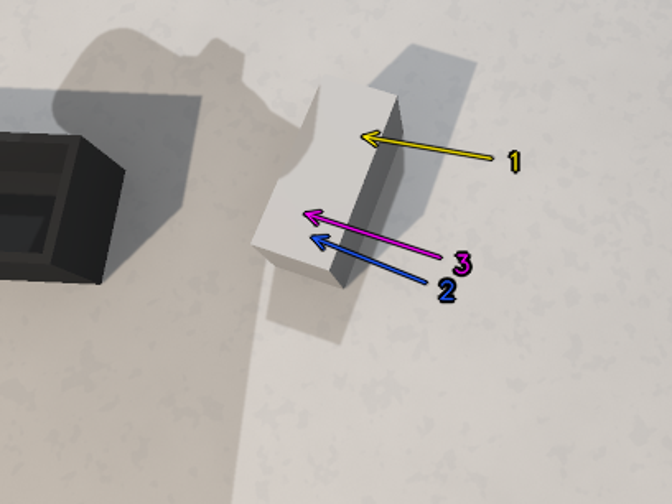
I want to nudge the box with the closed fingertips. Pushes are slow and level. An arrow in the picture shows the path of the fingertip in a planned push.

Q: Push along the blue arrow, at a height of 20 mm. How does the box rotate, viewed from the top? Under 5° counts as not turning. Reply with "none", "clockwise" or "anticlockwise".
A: clockwise
